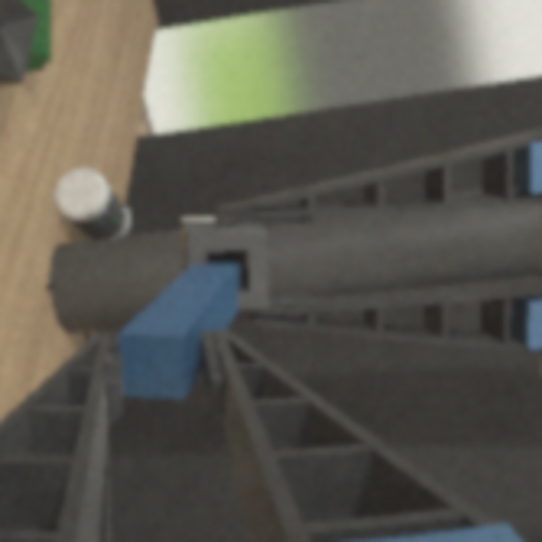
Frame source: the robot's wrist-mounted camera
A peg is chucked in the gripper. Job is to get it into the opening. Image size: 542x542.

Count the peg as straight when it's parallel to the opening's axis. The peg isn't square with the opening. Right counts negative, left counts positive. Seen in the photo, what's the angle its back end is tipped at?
13°
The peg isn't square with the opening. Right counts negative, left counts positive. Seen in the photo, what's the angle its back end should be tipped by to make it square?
-13°
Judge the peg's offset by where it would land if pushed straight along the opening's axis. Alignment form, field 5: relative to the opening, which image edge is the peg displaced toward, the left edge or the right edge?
Left edge
